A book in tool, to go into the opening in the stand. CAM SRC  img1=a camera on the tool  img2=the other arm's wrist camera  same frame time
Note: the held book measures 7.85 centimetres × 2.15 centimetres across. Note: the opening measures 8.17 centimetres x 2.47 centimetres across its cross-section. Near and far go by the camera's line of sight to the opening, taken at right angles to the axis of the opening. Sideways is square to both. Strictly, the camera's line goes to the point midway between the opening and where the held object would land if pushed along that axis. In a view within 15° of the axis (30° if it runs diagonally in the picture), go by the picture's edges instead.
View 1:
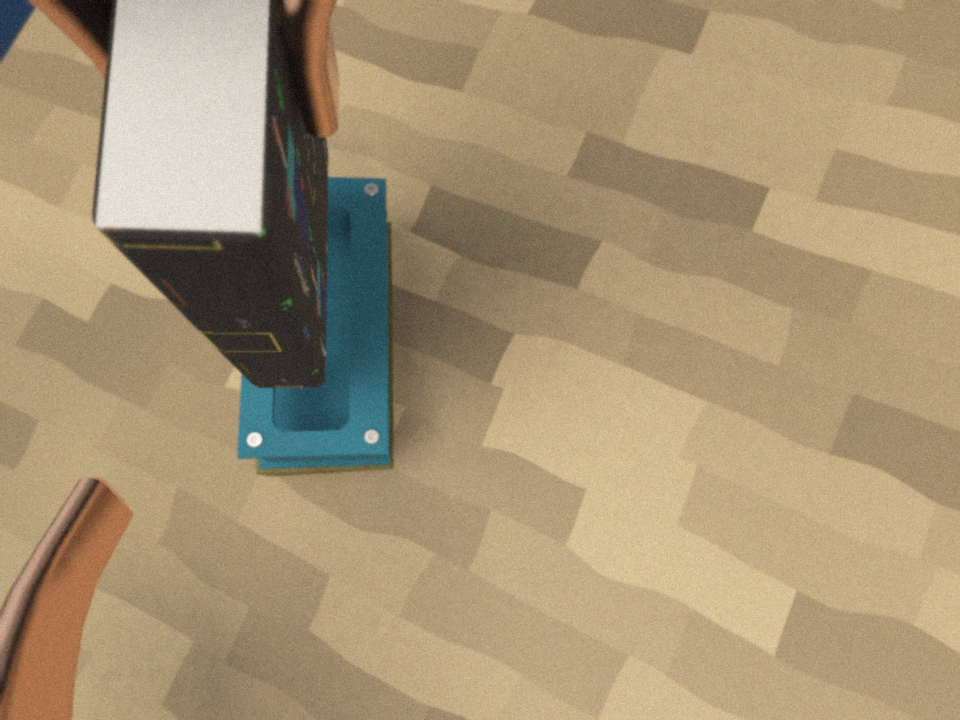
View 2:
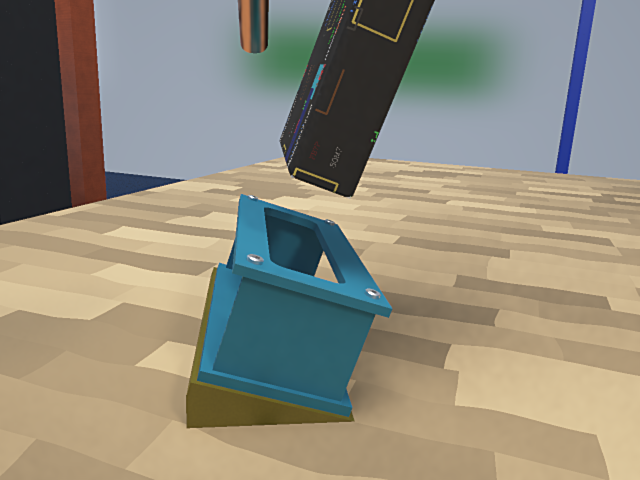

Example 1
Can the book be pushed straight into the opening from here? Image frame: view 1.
Not yet. Swing the book's tail end 2.9° to the far side, pivoting on its leading end. Move the book 8 mm to the near side. Then slide it straight in.

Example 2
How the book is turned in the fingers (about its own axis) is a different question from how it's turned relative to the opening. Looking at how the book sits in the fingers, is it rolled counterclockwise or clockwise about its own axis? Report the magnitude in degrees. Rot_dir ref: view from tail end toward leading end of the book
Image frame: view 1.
0.1° clockwise
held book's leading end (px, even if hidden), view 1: (291, 261)
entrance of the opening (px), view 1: (313, 312)
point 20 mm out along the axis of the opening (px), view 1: (305, 291)
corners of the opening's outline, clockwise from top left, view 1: (280, 203), (351, 205), (349, 430), (271, 432)
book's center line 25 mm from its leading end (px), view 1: (279, 227)
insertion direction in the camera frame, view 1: [-0.13, 0.25, 0.96]
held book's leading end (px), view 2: (309, 165)
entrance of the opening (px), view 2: (298, 238)
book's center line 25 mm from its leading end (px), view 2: (334, 101)
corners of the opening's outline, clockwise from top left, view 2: (263, 205), (316, 222), (348, 286), (270, 263)
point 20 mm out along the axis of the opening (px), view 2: (315, 188)
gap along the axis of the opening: 26 mm
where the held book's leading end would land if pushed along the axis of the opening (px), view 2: (287, 230)
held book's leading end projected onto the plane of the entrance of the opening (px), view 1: (302, 292)

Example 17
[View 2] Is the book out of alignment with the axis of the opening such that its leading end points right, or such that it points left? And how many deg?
2.3° left

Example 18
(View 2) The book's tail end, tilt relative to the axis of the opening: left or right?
right

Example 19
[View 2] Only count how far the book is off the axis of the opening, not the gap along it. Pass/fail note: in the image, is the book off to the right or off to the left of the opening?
Off to the left

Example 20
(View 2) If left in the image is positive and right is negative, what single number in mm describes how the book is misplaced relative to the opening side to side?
+5 mm
